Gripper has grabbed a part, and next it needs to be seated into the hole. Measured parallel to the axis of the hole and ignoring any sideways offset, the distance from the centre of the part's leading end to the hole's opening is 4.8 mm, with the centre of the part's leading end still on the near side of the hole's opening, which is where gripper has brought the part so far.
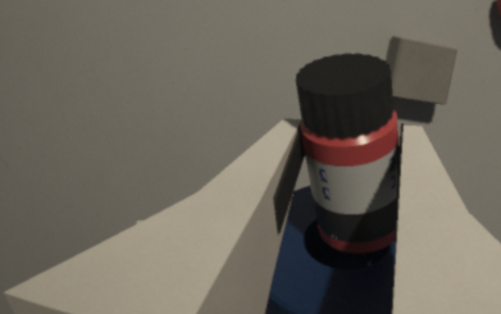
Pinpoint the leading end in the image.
(362, 228)
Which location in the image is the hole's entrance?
(347, 238)
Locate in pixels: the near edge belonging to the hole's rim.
(347, 269)
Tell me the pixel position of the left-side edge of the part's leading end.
(326, 230)
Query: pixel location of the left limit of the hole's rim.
(303, 238)
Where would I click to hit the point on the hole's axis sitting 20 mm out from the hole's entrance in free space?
(345, 187)
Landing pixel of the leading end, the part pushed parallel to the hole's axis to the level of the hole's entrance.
(362, 239)
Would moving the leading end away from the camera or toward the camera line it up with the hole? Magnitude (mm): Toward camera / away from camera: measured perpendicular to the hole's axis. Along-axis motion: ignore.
0.7 mm away
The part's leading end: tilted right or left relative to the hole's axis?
right
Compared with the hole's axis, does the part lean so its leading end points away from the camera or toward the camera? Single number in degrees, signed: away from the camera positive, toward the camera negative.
-0.8
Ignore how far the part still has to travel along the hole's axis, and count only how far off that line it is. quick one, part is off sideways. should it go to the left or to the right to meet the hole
to the left
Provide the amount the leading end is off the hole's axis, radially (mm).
4.7
